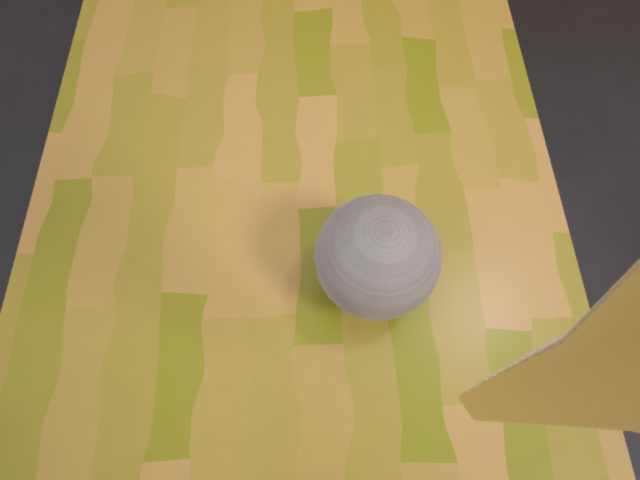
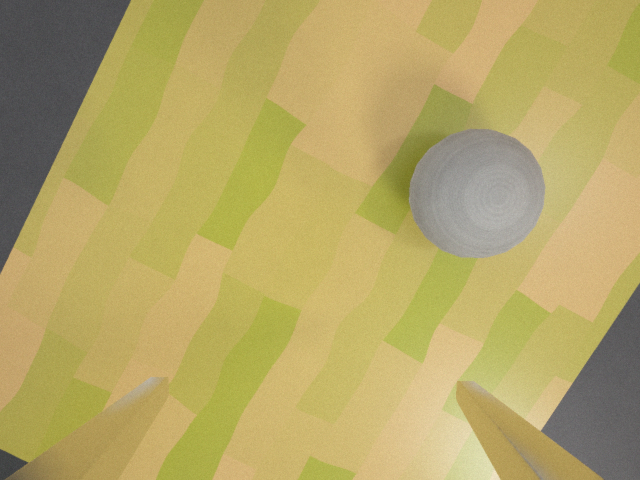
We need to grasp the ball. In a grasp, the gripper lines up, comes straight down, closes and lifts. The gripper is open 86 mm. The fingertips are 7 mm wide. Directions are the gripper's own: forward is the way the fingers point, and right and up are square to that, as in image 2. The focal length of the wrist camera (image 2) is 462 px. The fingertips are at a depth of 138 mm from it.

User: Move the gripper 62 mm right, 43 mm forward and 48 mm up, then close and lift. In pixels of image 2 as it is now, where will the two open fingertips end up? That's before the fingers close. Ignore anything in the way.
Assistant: (366, 216) and (592, 220)

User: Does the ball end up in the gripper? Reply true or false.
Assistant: true
